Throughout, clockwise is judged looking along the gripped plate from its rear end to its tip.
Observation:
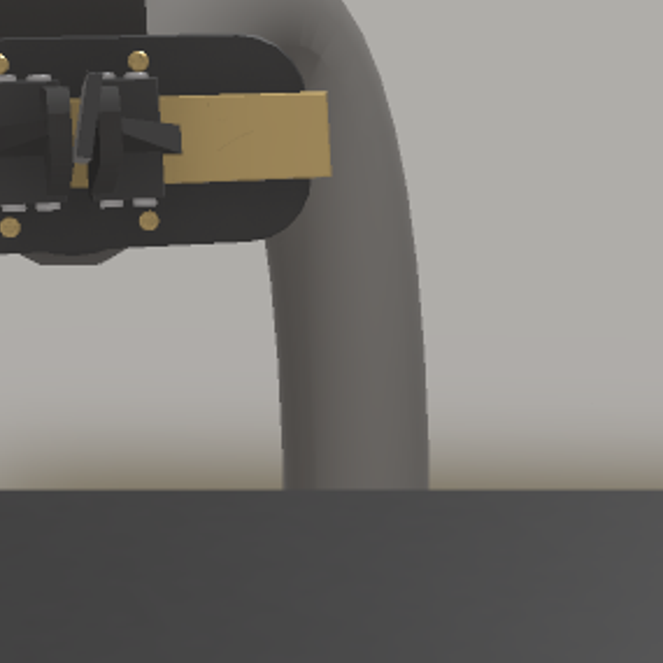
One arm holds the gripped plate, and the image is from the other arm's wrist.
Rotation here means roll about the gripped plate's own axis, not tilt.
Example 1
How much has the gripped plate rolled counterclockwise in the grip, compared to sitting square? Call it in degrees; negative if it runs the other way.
12
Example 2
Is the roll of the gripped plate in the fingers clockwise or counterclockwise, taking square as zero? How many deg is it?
12 degrees counterclockwise
